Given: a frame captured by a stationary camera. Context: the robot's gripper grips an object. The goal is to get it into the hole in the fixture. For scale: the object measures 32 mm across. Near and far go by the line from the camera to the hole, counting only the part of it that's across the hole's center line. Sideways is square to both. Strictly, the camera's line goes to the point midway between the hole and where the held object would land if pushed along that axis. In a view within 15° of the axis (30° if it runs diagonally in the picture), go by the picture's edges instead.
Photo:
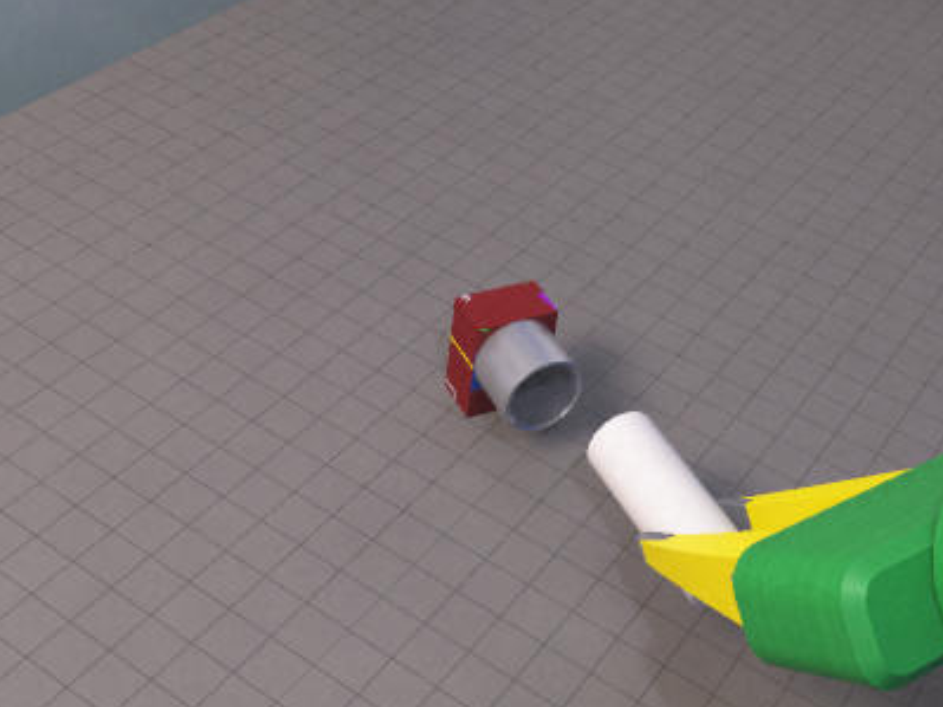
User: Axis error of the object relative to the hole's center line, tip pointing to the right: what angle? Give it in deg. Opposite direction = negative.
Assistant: 0
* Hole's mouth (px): (544, 398)
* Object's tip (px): (619, 440)
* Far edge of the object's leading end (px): (632, 458)
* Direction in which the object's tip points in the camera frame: [-0.44, -0.53, 0.73]
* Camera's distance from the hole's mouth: 68.3 cm
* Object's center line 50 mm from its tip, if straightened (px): (681, 521)
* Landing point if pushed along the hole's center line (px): (575, 382)
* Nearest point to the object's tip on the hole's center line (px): (587, 457)
